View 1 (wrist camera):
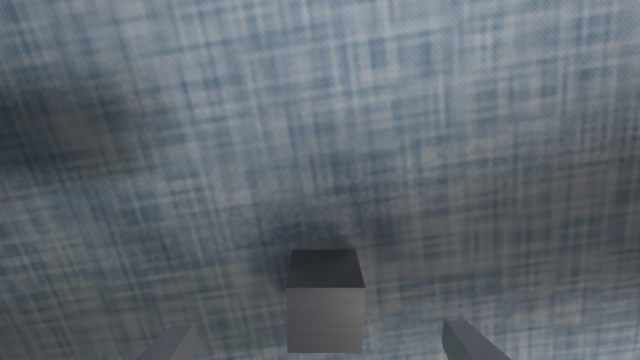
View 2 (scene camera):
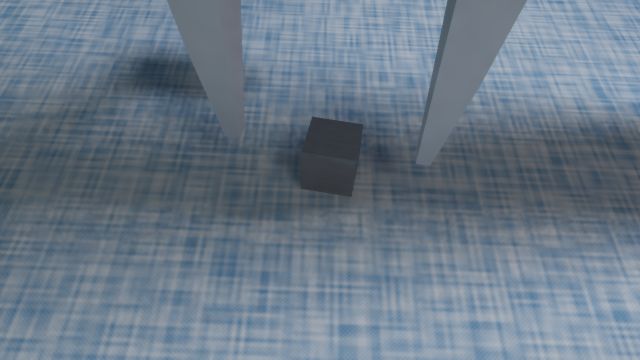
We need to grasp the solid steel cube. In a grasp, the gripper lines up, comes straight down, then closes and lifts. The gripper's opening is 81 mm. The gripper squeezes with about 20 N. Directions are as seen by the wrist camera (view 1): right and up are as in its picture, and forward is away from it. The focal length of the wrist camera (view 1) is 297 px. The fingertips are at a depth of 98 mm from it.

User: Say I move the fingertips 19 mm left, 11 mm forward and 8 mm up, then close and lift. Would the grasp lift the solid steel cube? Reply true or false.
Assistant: true
